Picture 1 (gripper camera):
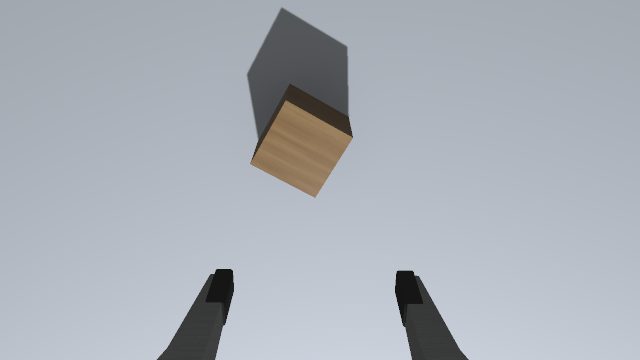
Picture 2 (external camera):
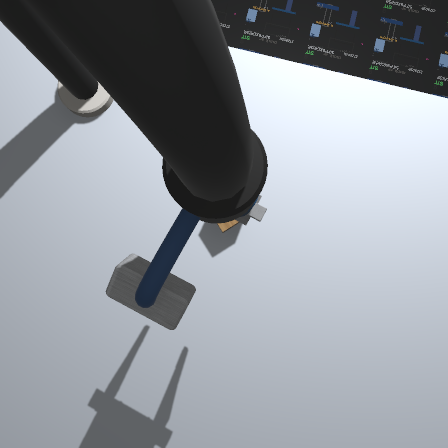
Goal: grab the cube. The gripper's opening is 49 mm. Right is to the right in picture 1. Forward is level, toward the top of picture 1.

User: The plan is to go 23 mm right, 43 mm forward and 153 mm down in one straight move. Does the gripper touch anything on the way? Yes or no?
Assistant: No
